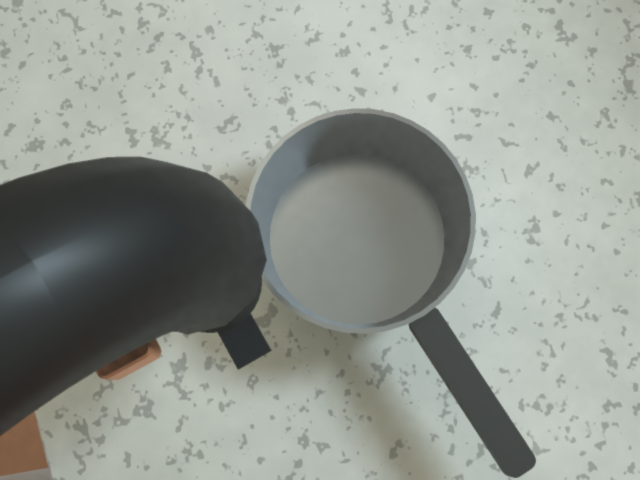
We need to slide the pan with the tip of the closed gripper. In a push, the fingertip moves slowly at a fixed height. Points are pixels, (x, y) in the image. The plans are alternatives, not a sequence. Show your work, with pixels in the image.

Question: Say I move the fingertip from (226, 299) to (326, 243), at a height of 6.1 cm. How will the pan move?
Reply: Center of mass: (362, 238)
Looking along the push, its line passes 0.4 cm left of the center of mass.
That leaves almost no lever to turn it.
Answer: It slides along with almost no turn.

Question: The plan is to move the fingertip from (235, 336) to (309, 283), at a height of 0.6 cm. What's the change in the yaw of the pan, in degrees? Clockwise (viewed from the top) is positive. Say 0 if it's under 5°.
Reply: Center of mass: (362, 238)
The line of the push goes through the center of mass.
That leaves almost no lever to turn it.
Answer: 0
